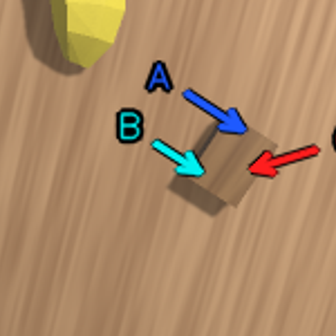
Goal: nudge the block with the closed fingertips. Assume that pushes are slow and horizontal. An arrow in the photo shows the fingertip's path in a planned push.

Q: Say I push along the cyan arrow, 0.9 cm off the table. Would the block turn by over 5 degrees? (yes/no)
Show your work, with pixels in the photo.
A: The push goes from (156, 143) to (199, 171).
In the photo, it goes mostly right.
The center of mass is at (230, 159).
The push's line passes below the center of mass.
Pushing right, below the center of mass, turns it counterclockwise.
Answer: yes
